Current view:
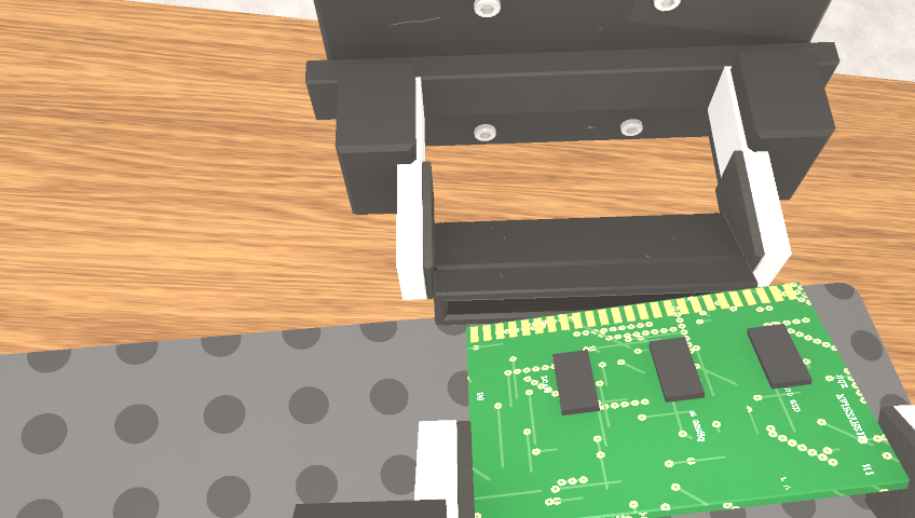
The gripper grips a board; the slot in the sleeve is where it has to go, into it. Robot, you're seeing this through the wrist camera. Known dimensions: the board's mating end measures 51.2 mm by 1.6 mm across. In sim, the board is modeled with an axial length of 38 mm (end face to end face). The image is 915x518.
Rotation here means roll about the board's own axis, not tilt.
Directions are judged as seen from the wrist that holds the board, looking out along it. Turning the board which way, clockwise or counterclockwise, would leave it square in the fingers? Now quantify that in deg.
clockwise, 8°
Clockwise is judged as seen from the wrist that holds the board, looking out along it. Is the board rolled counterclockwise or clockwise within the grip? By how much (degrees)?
counterclockwise, 8°
